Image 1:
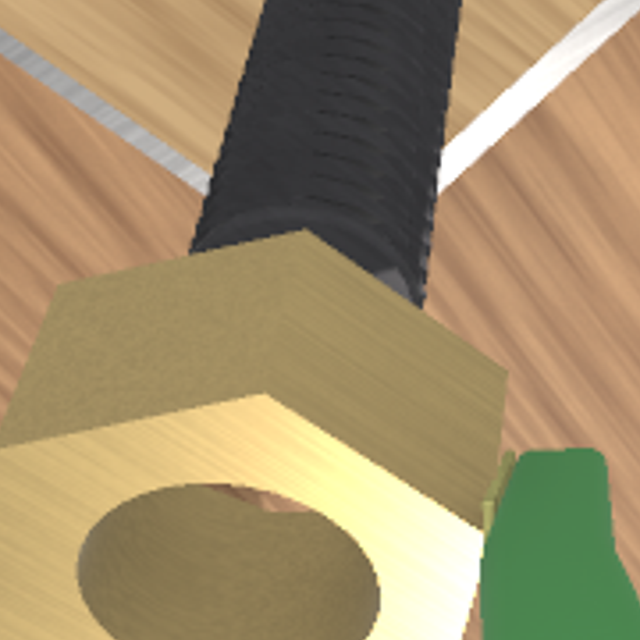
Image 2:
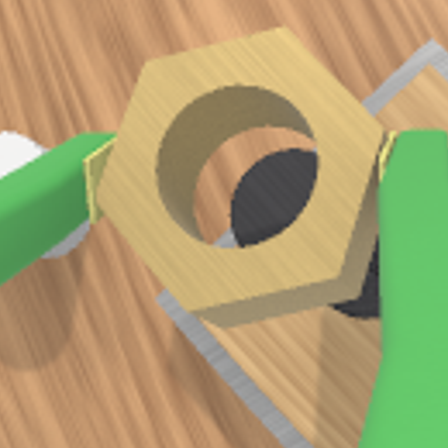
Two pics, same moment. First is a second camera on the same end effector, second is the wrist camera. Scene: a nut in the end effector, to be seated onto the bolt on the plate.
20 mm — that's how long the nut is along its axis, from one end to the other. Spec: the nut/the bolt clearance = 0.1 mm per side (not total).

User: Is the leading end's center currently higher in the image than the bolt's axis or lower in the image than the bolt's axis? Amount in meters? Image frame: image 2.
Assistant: 0.0013 m lower

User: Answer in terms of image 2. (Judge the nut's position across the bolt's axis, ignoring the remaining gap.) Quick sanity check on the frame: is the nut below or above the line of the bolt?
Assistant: Below

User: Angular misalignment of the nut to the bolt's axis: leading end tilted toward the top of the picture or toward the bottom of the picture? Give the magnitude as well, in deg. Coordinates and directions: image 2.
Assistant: 2 degrees down

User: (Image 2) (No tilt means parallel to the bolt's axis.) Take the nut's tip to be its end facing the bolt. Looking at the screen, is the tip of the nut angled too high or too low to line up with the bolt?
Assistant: Too low

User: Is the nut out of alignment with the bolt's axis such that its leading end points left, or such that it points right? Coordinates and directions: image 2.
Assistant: left

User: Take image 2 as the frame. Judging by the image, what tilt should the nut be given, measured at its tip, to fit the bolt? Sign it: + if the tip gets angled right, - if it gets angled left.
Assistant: 2°
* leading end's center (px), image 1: (272, 417)
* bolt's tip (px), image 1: (300, 309)
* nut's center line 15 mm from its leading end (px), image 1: (242, 540)
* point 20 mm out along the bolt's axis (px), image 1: (271, 446)
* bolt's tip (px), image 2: (291, 210)
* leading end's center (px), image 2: (266, 198)
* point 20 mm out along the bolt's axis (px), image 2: (262, 187)
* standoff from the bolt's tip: 0.0176 m
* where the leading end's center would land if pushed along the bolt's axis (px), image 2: (291, 218)
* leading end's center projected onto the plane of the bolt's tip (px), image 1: (298, 298)

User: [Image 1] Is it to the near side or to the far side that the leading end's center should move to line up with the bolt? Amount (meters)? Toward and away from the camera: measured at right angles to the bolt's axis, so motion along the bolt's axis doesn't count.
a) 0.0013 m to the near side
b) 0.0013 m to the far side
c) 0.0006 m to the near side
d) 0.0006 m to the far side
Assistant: b
